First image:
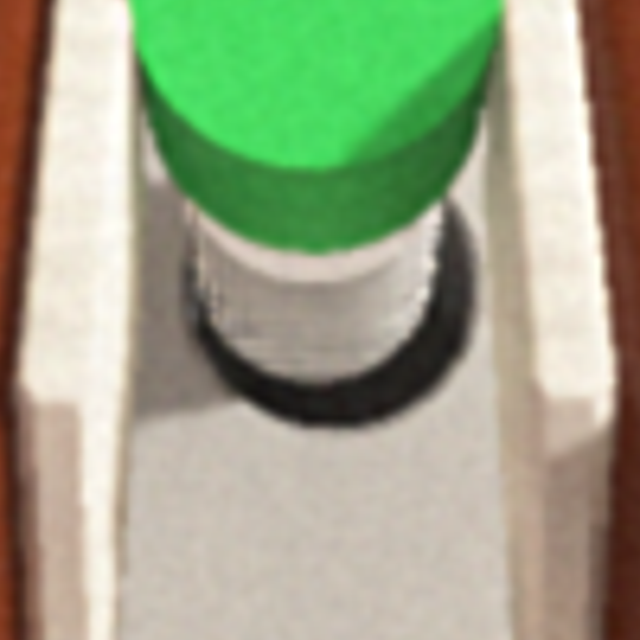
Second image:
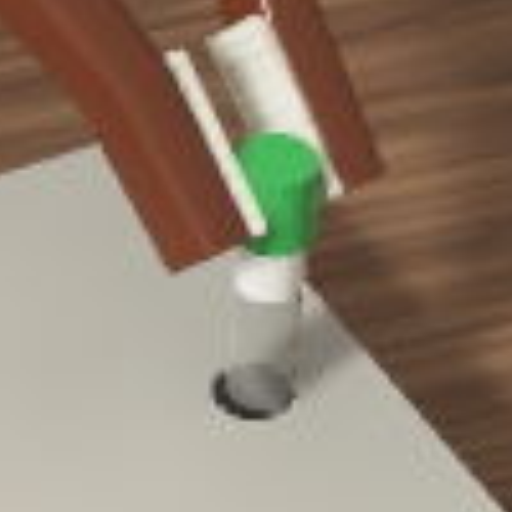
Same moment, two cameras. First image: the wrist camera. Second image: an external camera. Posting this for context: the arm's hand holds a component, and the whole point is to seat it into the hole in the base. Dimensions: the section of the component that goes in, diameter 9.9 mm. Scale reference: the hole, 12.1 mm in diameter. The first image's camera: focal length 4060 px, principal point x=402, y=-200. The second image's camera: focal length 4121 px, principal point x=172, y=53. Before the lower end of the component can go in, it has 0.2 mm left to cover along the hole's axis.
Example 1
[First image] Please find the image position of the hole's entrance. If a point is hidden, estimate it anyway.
x=331, y=285
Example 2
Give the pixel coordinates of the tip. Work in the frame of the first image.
x=315, y=267
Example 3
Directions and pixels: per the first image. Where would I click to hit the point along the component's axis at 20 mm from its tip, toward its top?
x=315, y=161
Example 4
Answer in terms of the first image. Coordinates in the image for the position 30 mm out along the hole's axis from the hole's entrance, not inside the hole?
x=333, y=113
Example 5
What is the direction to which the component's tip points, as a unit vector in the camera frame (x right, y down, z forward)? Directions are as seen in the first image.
[-0.02, 0.31, 0.95]
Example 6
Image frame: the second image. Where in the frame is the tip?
x=260, y=390
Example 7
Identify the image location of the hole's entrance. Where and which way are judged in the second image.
x=253, y=390
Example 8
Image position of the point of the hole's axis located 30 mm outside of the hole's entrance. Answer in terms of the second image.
x=265, y=239
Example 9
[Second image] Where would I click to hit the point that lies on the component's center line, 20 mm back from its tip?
x=267, y=290
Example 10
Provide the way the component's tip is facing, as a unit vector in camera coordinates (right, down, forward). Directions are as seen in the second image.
[-0.04, 0.78, 0.62]
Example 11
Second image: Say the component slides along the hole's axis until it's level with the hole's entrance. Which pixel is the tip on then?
x=260, y=391
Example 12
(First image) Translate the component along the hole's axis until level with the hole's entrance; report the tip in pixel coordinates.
x=315, y=268
